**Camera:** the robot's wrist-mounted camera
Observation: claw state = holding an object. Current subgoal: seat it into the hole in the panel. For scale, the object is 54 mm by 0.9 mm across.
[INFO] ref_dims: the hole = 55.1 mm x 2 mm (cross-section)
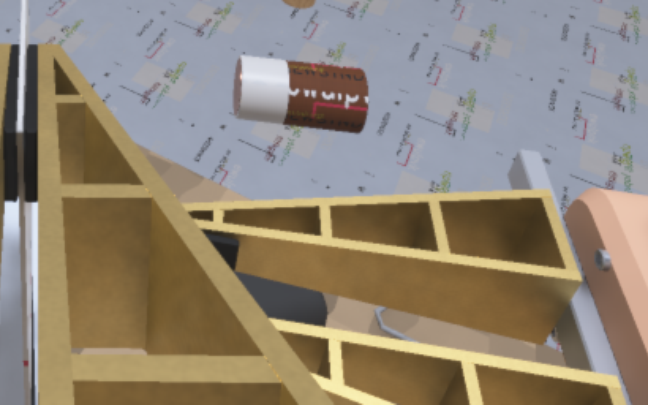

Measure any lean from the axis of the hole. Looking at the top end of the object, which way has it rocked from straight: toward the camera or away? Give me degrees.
Away from the camera, 2.8°
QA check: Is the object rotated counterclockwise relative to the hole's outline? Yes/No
No
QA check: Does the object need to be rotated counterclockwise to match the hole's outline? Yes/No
Yes
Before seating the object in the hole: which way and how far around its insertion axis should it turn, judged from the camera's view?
counterclockwise 1.5°
